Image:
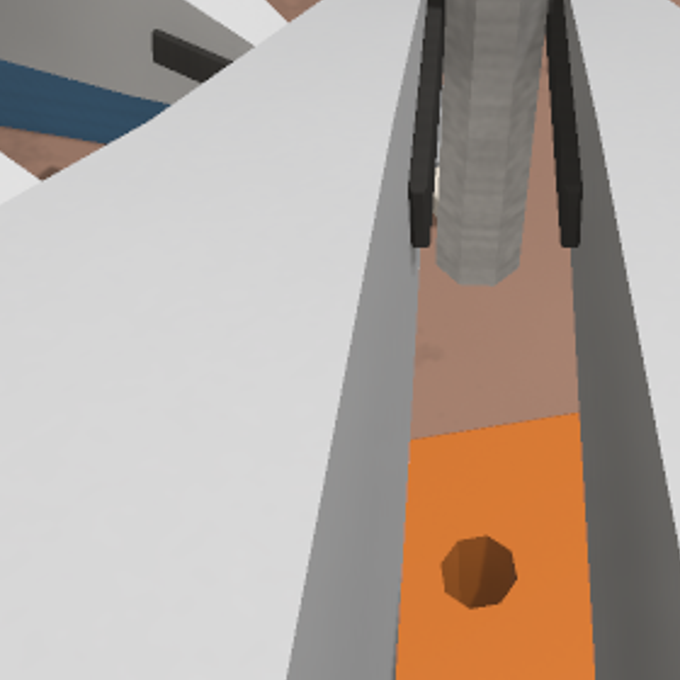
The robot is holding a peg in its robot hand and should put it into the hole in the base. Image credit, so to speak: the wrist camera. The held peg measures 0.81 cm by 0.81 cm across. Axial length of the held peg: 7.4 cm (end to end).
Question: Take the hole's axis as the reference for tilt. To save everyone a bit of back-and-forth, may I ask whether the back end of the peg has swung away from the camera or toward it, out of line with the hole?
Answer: Toward

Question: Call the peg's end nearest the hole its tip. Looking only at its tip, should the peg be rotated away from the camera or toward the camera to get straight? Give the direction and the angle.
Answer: Toward the camera, 5°

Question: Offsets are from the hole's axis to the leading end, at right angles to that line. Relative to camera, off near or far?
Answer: Near

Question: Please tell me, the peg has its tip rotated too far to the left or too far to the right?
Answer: Too far to the left.

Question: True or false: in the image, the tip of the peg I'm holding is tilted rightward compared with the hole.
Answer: False
